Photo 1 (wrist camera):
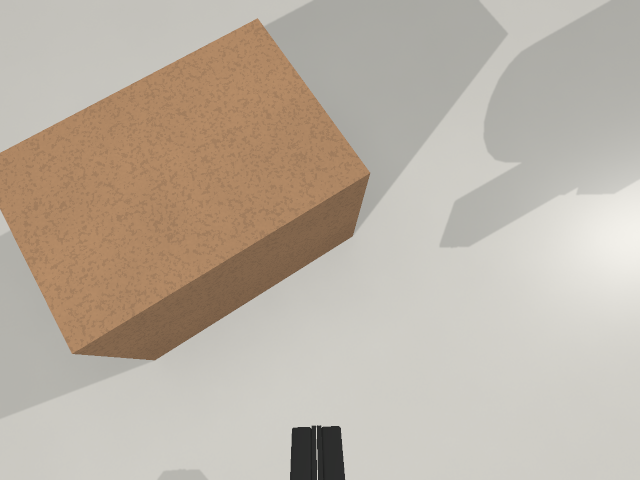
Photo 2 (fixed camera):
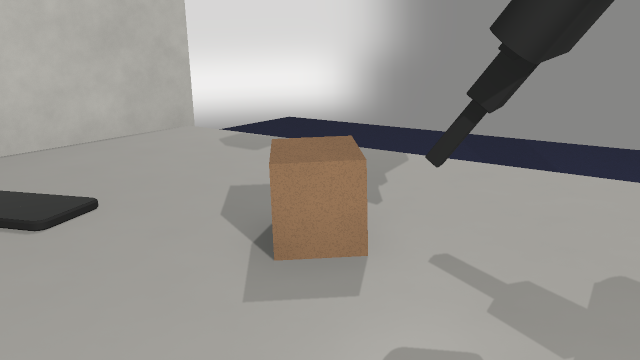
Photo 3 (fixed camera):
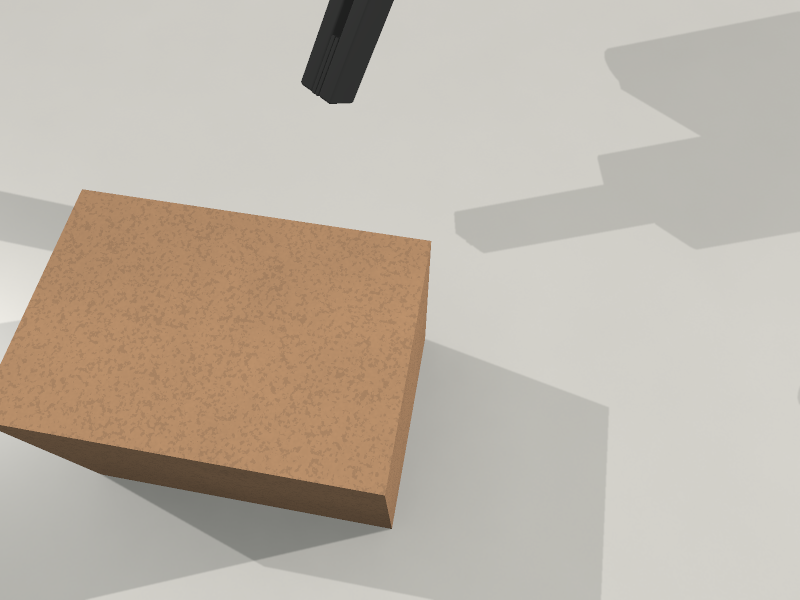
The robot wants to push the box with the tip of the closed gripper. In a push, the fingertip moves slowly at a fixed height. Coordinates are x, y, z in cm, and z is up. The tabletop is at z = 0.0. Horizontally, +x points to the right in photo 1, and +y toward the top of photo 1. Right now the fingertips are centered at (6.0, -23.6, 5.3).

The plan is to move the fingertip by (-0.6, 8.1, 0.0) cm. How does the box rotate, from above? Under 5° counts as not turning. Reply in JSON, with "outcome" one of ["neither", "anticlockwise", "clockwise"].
{"outcome": "anticlockwise"}
